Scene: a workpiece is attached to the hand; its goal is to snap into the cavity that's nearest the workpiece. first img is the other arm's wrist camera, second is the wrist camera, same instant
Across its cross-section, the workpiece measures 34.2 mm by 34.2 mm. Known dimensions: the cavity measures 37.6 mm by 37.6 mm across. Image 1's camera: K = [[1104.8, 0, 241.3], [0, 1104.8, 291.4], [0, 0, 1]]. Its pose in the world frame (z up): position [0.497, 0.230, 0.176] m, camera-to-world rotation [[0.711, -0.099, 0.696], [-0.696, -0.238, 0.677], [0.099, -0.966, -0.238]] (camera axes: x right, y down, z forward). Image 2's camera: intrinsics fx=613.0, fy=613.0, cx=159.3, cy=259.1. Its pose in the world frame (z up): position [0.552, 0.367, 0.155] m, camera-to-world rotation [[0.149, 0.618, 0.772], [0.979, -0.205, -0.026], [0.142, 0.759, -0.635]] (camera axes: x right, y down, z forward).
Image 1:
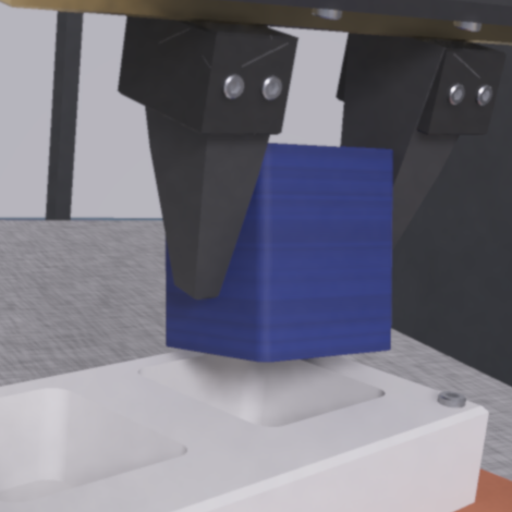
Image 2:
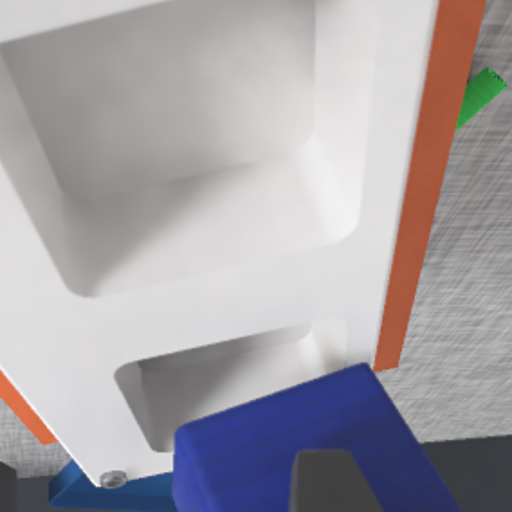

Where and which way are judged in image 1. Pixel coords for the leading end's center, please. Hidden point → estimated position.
[276, 348]

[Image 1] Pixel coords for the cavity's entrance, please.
[262, 382]

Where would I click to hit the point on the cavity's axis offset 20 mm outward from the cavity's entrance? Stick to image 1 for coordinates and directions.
[272, 285]

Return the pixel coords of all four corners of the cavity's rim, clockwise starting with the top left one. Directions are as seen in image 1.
[129, 370], [257, 343], [393, 393], [268, 430]

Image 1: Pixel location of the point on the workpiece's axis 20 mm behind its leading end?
[277, 250]

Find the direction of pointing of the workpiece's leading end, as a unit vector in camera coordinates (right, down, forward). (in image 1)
[0.00, 1.00, 0.06]

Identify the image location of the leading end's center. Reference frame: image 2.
[262, 434]

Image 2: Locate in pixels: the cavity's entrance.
[238, 394]

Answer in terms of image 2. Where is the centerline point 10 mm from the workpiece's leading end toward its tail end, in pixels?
[288, 488]

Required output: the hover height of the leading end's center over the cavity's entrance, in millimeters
5.3

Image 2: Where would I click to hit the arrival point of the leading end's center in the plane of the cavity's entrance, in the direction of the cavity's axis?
[255, 407]

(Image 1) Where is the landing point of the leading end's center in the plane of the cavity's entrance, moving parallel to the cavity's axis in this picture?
[274, 373]

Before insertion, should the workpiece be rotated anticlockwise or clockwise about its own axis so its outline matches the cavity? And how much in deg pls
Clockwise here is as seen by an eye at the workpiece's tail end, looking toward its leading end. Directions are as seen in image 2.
10.0° anticlockwise

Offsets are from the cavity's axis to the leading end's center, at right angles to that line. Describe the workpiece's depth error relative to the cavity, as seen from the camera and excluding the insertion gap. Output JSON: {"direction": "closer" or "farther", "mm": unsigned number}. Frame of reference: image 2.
{"direction": "farther", "mm": 6.7}

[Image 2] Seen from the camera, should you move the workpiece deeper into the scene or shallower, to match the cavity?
Shallower

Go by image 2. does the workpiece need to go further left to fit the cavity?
yes

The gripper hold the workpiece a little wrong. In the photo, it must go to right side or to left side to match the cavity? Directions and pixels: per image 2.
Left side

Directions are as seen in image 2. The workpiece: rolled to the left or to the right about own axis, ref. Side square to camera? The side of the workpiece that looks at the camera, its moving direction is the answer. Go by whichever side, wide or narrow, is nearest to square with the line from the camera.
Right

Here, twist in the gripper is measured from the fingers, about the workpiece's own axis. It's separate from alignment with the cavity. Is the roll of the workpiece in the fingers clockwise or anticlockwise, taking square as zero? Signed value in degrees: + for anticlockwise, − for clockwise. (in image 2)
0.4

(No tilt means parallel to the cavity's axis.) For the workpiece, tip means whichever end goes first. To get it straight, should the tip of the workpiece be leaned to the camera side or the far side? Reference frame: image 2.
Lean it 4.0° to the far side.

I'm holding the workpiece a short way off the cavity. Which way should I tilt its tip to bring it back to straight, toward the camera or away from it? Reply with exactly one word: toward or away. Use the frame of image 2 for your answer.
away

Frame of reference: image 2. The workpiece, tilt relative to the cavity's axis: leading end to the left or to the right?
Left

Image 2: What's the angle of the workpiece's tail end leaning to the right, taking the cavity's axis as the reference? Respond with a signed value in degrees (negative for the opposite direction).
10.9
